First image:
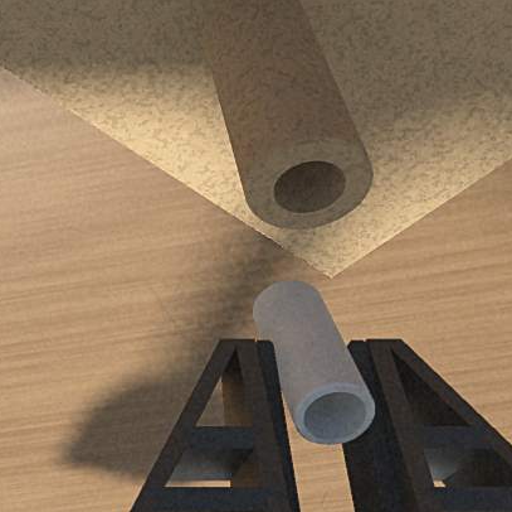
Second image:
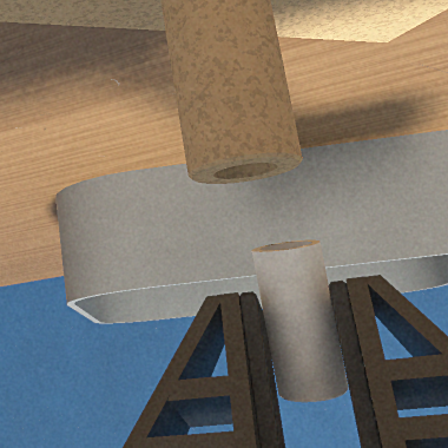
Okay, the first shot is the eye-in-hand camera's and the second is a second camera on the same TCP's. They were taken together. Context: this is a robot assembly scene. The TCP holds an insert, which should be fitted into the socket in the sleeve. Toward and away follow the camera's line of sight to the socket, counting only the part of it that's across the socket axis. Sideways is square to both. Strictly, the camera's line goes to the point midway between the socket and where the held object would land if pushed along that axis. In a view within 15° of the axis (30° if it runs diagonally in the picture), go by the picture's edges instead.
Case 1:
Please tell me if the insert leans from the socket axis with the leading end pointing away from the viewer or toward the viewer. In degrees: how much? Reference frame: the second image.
14 degrees toward

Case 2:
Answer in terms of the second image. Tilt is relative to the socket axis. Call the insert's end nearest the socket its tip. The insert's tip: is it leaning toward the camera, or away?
toward

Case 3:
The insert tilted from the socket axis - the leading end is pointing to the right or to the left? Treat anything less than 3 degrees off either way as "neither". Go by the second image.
neither

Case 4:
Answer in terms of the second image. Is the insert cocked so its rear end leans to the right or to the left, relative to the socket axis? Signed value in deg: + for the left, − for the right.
0

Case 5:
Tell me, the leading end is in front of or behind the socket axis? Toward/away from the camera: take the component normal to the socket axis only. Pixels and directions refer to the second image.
in front

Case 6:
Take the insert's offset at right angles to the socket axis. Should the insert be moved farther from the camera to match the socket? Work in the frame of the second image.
Yes

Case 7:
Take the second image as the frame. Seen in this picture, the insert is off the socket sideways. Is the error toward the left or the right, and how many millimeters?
Toward the right, 3 mm

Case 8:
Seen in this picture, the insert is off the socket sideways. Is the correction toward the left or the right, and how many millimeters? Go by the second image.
Toward the left, 3 mm
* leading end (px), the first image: [287, 308]
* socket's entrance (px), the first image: [309, 187]
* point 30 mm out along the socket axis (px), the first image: [392, 424]
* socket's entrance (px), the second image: [245, 171]
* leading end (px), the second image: [285, 245]
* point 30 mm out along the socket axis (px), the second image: [290, 424]
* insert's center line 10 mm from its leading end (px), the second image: [302, 335]
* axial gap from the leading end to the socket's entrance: 11 mm
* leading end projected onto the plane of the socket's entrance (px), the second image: [268, 153]
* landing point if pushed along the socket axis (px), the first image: [267, 236]

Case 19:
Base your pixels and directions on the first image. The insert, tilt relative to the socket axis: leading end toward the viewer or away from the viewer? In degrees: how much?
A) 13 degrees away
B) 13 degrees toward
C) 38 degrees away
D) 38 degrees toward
A

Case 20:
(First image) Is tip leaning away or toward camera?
away
